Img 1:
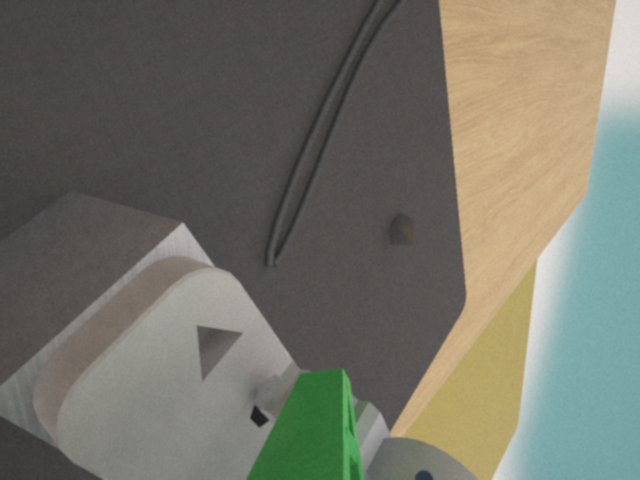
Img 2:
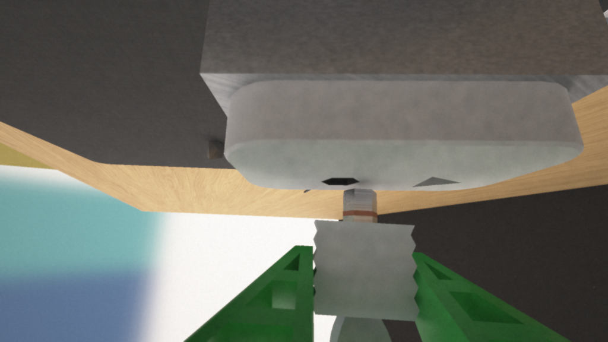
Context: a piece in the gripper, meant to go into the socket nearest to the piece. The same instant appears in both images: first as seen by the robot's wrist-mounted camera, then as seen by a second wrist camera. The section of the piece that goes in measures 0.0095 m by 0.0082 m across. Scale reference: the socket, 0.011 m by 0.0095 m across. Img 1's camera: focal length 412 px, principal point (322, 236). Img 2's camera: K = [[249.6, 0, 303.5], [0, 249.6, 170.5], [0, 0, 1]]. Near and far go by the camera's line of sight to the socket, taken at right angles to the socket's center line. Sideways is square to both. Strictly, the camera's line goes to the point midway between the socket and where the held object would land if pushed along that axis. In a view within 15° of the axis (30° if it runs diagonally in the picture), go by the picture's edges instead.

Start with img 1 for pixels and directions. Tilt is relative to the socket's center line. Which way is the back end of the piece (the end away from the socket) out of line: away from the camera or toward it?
Away from the camera
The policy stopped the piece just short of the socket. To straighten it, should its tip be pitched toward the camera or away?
Its tip should be pitched away from the camera.
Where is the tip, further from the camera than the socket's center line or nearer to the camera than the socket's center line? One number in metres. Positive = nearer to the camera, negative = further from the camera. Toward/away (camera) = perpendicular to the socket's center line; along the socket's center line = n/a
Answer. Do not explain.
0.0054
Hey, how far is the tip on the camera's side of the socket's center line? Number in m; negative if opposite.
0.0054
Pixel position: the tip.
(268, 393)
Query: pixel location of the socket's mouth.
(266, 406)
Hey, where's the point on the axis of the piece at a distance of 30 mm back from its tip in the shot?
(375, 459)
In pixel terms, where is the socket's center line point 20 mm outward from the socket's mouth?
(328, 446)
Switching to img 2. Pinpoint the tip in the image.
(360, 191)
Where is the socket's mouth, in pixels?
(340, 181)
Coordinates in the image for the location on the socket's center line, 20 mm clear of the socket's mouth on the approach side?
(342, 256)
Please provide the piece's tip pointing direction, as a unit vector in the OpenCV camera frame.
[0.06, -0.96, 0.26]
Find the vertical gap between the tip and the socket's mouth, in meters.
0.0024 m
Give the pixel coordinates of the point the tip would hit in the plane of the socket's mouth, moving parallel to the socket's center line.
(359, 183)
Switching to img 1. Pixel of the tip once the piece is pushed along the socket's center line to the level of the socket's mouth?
(261, 388)
